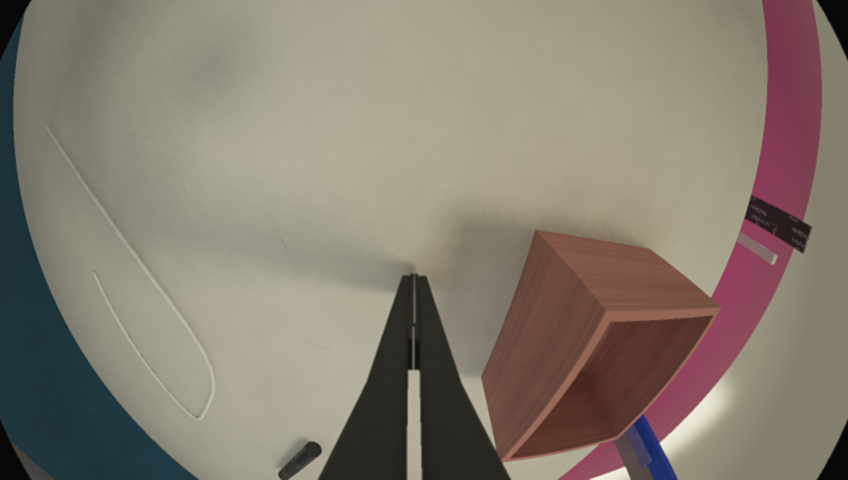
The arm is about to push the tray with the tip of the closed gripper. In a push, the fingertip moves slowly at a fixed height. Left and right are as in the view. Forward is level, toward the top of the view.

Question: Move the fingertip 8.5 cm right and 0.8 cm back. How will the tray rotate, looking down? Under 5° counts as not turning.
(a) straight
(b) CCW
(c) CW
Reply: c

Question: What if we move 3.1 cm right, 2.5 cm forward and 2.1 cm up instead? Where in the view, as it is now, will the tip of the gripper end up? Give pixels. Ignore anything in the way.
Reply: (502, 261)

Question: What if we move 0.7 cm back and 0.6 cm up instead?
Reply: (414, 310)

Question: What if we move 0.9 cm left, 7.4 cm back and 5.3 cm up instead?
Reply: (400, 469)

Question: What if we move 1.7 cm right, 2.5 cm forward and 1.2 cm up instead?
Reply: (458, 249)
